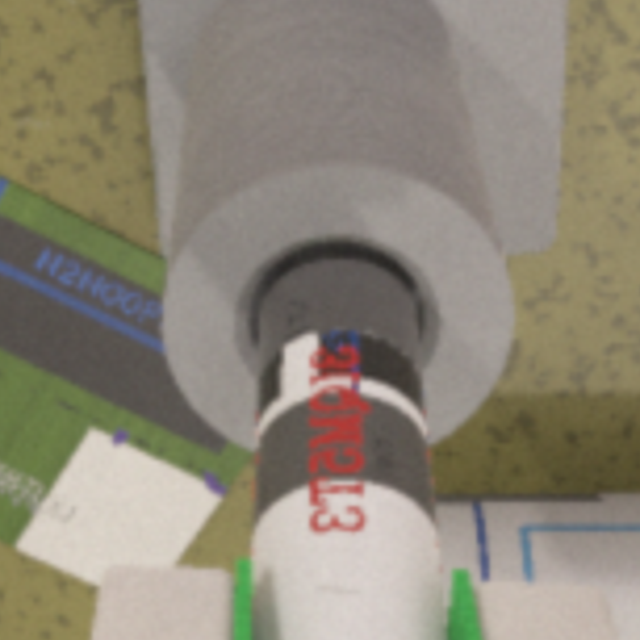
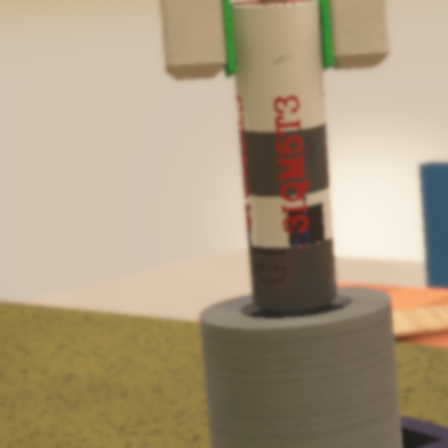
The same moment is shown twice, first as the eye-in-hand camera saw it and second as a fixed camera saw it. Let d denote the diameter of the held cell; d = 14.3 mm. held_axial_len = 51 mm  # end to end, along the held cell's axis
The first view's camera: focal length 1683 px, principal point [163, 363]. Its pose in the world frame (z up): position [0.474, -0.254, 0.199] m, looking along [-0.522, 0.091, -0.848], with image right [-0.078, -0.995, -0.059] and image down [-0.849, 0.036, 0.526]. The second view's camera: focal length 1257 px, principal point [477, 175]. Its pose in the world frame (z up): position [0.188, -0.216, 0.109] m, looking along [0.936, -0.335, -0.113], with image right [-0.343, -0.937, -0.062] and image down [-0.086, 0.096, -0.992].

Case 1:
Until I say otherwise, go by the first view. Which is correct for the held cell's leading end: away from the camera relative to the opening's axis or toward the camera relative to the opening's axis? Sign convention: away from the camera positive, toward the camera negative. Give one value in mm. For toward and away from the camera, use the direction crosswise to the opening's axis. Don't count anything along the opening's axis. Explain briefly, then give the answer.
The first view: tip at [337, 321], opening at [336, 326]
The second view: tip at [295, 299], opening at [296, 305]
Let g be the gap along the axis, d the offset away from the first view's camera, and s the offset to the right in the first view
s ≈ 0.1 mm
In the first view it looks -0.4 mm out along the axis: 0.51 g + 0.86 d = -0.4
In the second view it looks 1.0 mm out along the axis: 0.98 g - 0.2 d + 0.04 s = 1.0
Solving: g = 0.8 mm, d = -1.0 mm
=> -1.0
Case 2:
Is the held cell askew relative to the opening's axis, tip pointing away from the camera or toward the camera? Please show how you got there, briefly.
If it were straight, the held cell would be seen about 30° from end-on
It's seen about 36° from end-on
Its rear end leans 36 - 30 = 6° away from the camera, so its tip points toward the camera
=> Toward
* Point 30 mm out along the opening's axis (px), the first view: [347, 525]
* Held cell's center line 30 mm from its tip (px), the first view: [344, 550]
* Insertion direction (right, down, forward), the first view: [0.06, -0.53, 0.85]
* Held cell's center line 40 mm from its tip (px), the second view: [278, 63]
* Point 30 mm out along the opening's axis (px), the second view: [282, 127]
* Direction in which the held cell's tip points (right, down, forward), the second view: [0.04, 0.98, 0.21]
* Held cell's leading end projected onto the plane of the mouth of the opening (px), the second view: [295, 304]
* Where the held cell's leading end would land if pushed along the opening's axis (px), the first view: [337, 317]
